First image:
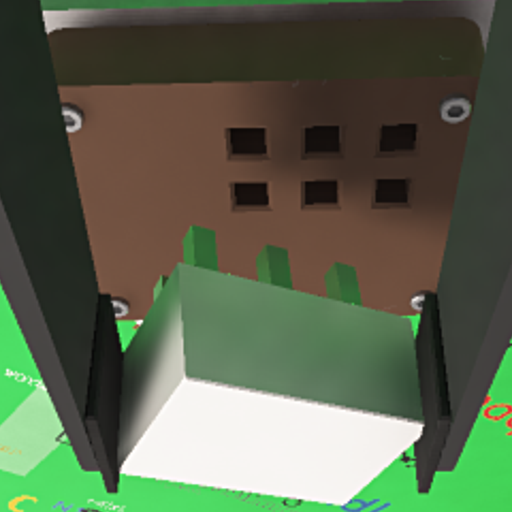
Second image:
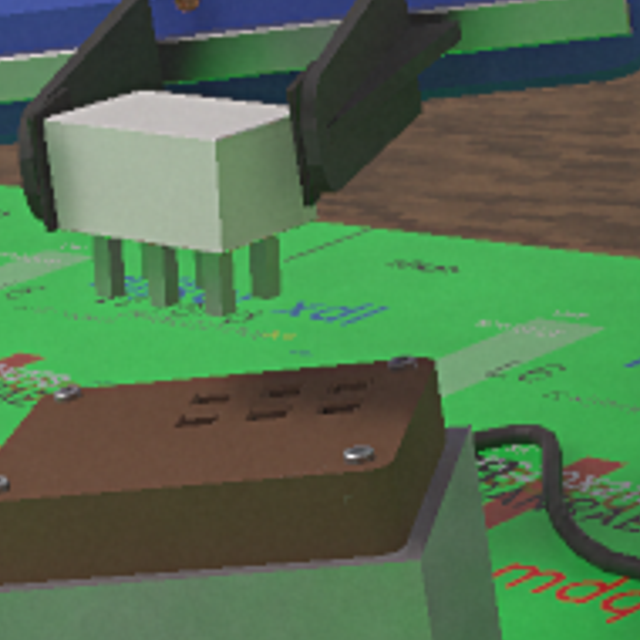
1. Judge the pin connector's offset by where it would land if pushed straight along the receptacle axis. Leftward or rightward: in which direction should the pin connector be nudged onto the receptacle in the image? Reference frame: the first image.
Rightward
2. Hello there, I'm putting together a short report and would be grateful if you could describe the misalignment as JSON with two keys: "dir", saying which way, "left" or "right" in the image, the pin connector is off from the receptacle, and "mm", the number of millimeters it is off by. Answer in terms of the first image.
{"dir": "left", "mm": 11}
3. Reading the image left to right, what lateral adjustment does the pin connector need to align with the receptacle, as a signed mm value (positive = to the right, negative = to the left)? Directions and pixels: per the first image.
+11 mm
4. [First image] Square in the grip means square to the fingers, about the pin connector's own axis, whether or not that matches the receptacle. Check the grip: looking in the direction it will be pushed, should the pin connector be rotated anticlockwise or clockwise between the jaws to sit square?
It should be rotated anticlockwise between the jaws.
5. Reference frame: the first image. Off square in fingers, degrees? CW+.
+26°
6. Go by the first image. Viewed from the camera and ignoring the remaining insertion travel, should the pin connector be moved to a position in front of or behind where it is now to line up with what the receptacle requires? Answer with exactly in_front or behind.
in_front
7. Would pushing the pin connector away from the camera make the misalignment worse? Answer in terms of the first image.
Yes
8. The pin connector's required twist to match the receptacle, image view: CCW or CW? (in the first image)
CCW
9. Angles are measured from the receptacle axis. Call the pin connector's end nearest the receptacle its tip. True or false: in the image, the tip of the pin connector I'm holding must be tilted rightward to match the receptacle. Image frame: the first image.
True
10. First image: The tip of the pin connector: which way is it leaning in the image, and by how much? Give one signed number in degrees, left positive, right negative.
6°
